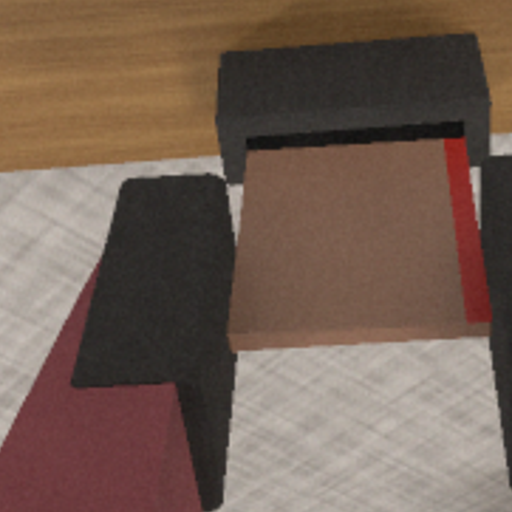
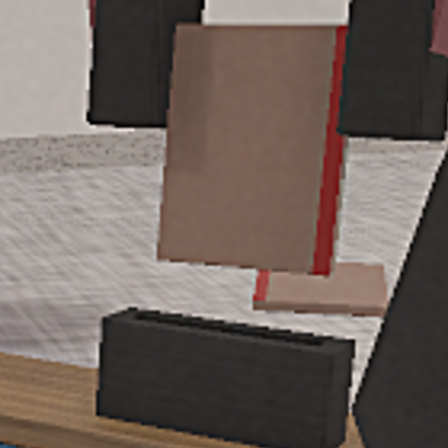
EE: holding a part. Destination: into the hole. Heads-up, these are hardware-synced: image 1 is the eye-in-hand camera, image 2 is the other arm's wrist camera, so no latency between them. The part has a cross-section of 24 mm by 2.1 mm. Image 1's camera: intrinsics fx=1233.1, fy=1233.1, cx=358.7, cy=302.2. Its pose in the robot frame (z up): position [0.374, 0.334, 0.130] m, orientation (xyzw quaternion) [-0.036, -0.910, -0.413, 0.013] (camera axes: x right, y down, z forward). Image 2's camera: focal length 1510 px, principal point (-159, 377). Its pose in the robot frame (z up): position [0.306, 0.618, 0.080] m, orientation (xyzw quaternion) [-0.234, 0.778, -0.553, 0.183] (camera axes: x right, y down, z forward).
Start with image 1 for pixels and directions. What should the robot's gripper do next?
Tilt the part's rear end 6° away from the camera, pivoting on its leading end. Shift the part 4 mm away from the camera. Then guide it straight in.
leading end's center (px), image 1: (356, 151)
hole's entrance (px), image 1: (355, 142)
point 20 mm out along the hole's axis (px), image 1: (364, 255)
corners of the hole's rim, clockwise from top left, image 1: (245, 138), (463, 121), (463, 146), (249, 163)
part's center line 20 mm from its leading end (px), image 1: (358, 258)
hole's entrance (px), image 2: (225, 329)
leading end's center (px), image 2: (242, 267)
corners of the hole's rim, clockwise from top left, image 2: (131, 318), (142, 313), (325, 340), (316, 346)
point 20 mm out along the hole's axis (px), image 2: (239, 179)
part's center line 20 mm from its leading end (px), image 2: (256, 117)
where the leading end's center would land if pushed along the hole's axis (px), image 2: (237, 323)
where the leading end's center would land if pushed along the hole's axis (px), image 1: (353, 111)

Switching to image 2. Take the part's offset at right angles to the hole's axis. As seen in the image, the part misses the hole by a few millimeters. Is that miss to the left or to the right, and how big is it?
To the right, 1 mm

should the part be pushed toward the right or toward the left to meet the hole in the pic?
toward the left

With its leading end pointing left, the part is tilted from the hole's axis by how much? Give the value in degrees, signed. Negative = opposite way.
0
